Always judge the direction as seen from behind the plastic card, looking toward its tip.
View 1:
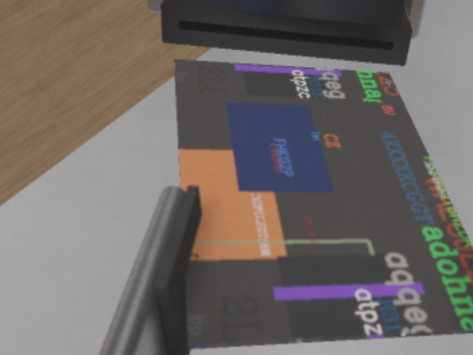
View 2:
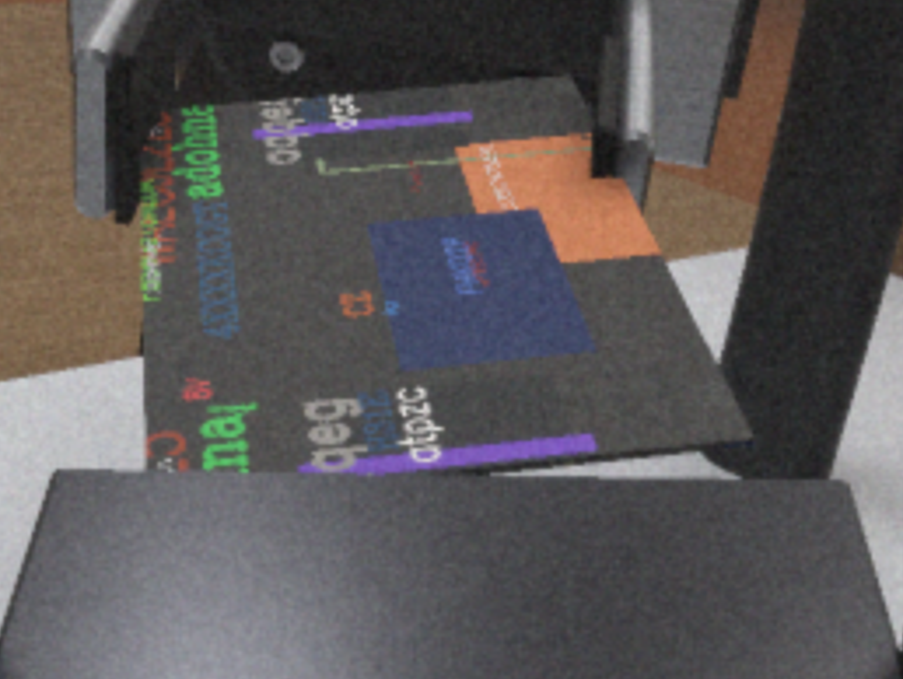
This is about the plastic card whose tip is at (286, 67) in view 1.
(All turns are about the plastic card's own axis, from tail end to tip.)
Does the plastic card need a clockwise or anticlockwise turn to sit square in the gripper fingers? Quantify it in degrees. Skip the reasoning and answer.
9° anticlockwise

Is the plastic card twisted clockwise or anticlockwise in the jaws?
clockwise
